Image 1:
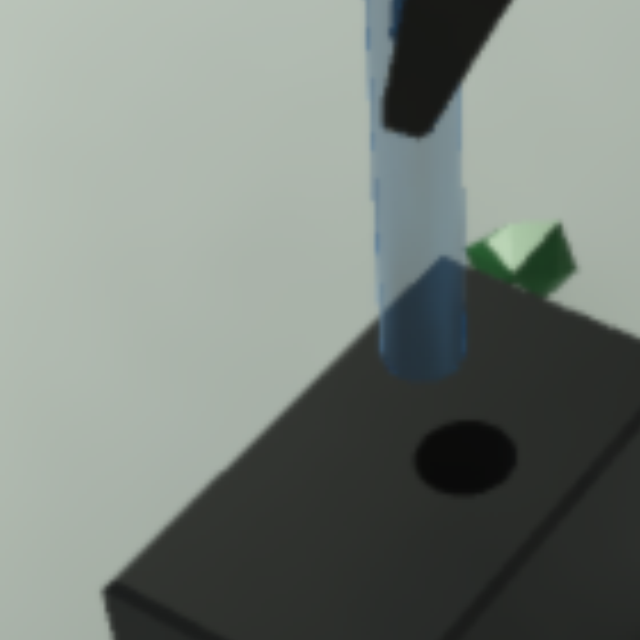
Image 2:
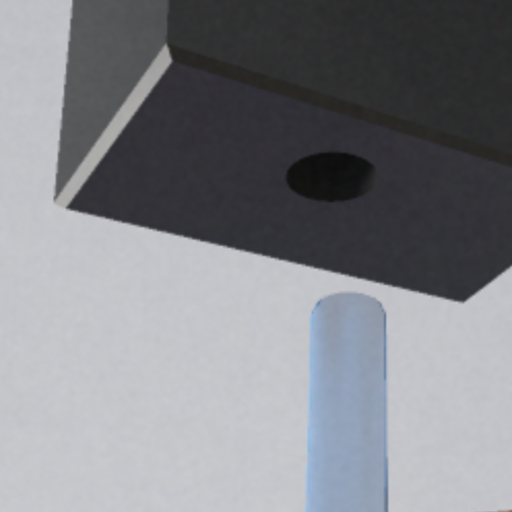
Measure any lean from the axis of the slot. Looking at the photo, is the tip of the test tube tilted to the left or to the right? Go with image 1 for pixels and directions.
To the left.

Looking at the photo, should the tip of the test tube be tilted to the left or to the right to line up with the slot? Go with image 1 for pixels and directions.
To the right.

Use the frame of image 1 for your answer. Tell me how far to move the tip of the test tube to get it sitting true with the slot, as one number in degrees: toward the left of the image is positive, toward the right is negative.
-3°

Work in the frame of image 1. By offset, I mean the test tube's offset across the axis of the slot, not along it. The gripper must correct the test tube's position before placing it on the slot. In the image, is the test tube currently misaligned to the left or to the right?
To the left

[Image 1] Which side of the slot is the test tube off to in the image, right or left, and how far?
Left, 3 mm

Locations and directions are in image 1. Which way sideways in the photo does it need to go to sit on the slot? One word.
right

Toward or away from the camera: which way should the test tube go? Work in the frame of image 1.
Away from the camera

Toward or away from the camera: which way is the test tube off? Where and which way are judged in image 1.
Toward the camera

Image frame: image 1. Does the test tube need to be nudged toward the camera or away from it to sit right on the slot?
Away from it

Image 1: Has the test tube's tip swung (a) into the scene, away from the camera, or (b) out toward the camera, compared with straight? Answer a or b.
b

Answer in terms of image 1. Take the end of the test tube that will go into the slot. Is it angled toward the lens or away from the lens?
Toward the lens

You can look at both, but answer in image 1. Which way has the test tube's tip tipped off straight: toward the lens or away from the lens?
Toward the lens, by 2°.
